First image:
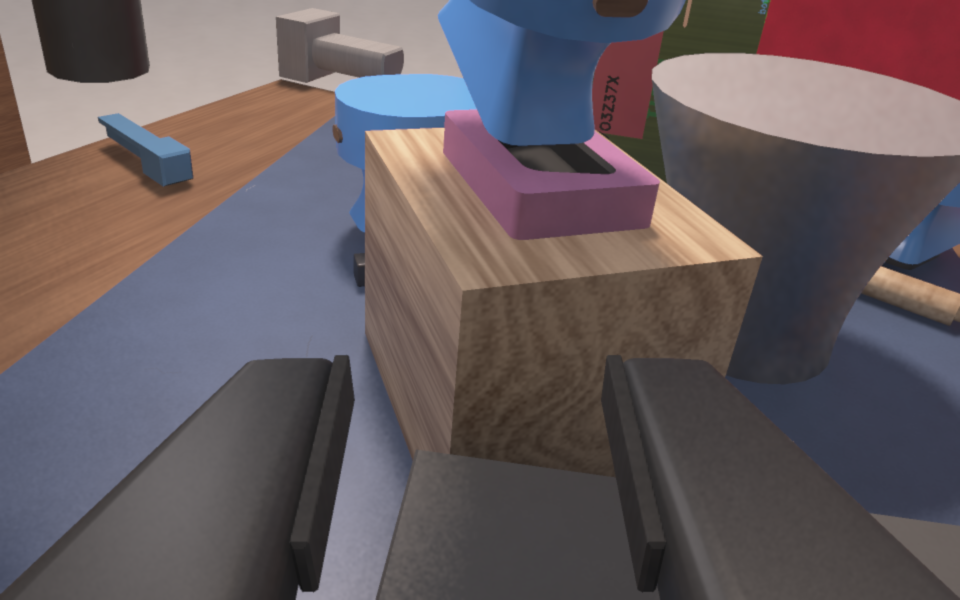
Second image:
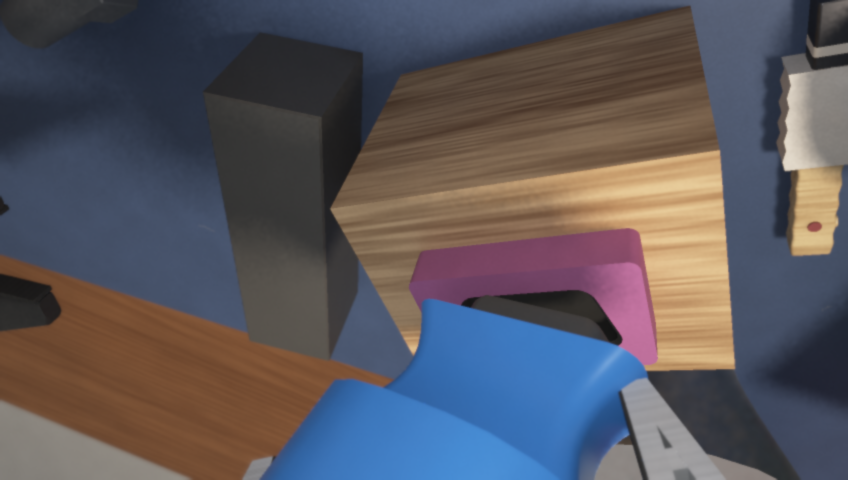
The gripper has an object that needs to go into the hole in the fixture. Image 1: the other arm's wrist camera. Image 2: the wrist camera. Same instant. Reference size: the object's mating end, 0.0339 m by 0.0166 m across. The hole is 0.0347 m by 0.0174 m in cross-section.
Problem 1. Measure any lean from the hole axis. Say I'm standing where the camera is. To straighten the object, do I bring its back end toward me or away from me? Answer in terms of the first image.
Away

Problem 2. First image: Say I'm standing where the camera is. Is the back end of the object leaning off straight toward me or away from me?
Toward

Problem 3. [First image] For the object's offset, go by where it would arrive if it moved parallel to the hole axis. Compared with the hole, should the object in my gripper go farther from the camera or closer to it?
It should go closer to the camera.

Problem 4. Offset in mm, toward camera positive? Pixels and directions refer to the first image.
-1.5 mm

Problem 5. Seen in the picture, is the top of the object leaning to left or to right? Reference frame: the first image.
right

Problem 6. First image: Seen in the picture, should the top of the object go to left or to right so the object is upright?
left

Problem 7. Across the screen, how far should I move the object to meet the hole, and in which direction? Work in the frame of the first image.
9.7 mm to the right
